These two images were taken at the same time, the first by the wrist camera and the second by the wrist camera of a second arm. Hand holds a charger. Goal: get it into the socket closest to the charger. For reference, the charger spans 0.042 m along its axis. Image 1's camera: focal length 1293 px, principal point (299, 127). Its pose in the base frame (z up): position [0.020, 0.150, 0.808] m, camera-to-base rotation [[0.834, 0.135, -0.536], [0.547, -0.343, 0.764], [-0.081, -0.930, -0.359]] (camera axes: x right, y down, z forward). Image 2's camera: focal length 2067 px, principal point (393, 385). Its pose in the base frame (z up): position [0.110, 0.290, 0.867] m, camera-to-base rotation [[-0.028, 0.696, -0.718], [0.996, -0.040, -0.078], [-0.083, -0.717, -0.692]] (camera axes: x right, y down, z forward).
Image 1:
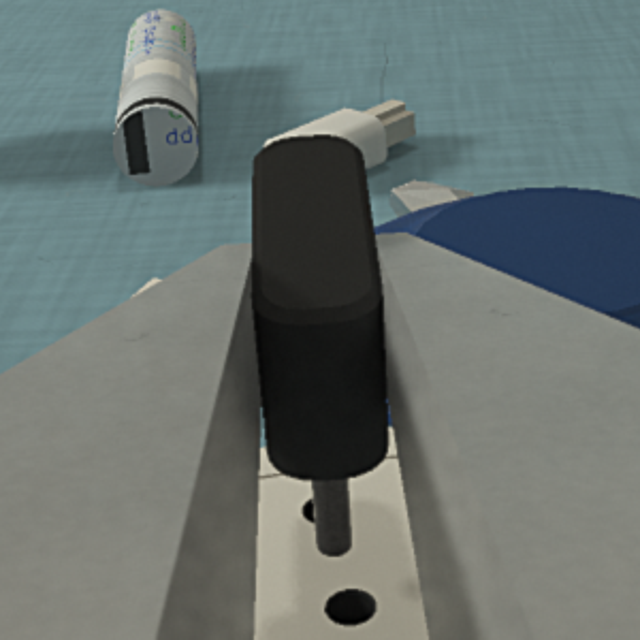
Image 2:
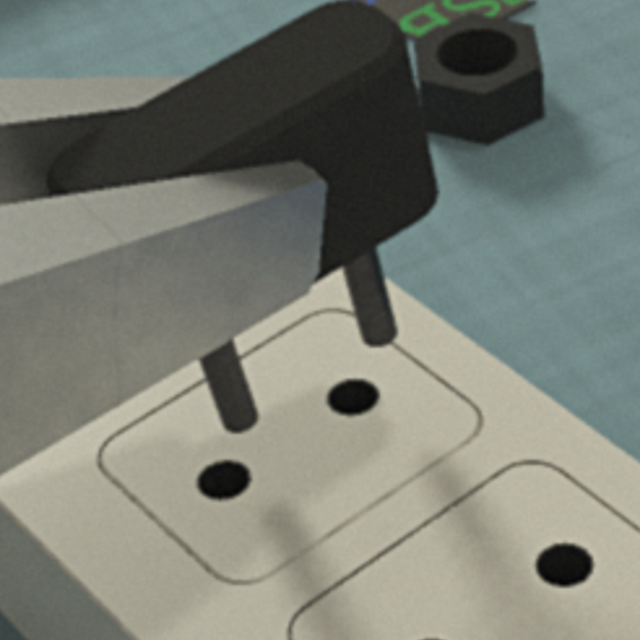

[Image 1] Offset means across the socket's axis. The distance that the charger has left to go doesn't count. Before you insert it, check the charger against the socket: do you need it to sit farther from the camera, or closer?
Closer
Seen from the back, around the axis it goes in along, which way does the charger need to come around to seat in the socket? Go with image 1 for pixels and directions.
Counterclockwise
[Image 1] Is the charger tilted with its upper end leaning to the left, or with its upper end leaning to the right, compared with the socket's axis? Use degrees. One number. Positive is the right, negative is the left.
+1
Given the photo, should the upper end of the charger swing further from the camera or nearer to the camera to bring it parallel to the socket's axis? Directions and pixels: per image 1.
Further
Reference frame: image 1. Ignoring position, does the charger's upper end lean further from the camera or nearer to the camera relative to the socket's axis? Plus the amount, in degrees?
7 degrees nearer
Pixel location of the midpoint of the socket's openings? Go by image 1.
(337, 555)
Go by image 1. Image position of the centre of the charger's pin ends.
(330, 490)
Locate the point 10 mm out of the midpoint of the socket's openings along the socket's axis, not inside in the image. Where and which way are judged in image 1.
(331, 490)
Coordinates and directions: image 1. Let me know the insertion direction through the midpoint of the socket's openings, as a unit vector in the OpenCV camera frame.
[0.08, 0.93, 0.36]
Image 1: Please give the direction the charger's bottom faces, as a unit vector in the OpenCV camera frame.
[0.06, 0.88, 0.47]
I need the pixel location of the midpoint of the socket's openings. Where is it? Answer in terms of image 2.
(289, 437)
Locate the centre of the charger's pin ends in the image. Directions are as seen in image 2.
(311, 378)
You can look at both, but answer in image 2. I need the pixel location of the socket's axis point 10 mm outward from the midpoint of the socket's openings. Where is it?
(279, 375)
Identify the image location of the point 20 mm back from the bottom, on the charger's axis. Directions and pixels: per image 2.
(273, 255)
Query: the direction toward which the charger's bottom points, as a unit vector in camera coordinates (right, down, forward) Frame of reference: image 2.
[0.17, 0.65, 0.74]
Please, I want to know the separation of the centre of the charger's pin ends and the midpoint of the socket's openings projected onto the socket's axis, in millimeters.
7.0
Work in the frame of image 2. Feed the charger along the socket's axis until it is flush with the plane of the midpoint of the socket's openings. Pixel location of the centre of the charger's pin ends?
(318, 422)
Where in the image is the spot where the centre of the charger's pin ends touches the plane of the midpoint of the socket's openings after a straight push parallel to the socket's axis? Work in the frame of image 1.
(334, 535)
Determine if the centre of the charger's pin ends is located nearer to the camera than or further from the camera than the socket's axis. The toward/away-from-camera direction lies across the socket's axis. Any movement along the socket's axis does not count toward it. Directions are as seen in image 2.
Further
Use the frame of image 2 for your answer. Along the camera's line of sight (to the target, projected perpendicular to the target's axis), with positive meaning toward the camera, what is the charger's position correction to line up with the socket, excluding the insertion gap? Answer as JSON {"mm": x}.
{"mm": 1.8}
